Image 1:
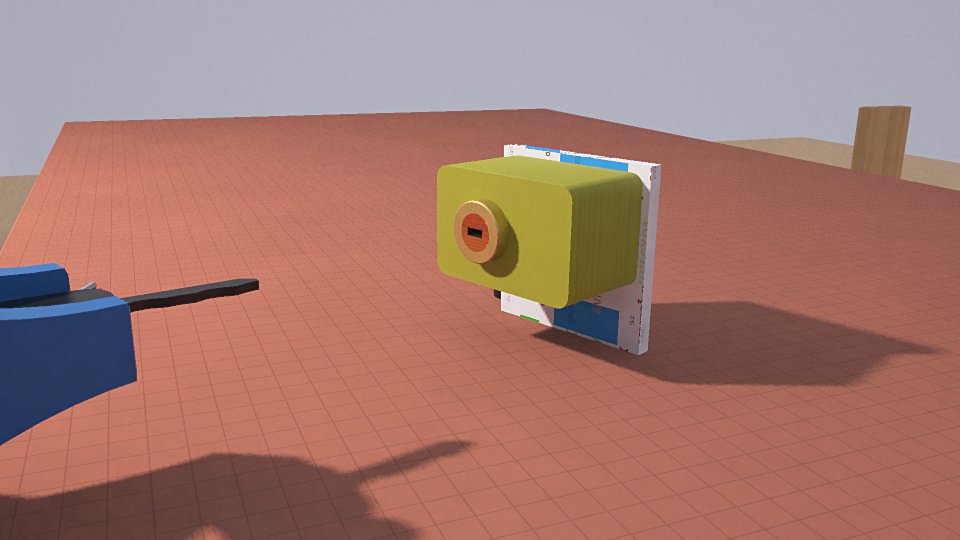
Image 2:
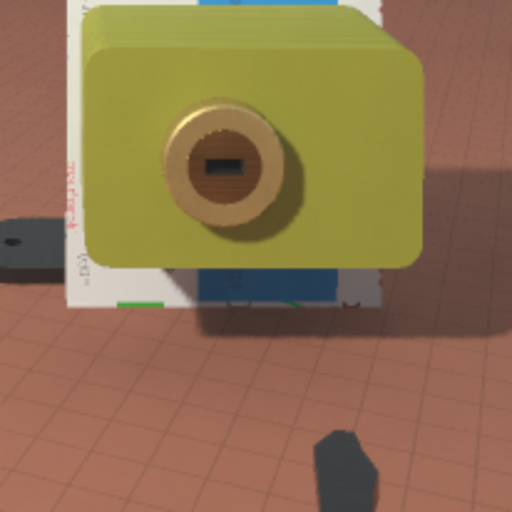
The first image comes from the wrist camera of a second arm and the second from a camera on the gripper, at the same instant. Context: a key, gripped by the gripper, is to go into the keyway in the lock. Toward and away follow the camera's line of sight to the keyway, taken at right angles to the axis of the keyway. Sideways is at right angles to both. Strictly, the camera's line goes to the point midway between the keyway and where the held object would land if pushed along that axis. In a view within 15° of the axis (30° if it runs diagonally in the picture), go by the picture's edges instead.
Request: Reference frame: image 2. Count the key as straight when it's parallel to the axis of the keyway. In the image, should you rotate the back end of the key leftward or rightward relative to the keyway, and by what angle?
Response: Rightward, 8°
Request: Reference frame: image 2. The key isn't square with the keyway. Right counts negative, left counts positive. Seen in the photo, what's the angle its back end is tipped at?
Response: 8°
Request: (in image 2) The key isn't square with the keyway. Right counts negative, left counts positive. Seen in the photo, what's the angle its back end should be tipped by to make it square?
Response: -8°
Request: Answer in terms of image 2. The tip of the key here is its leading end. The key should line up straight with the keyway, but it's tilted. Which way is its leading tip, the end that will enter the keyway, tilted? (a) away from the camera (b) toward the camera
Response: a
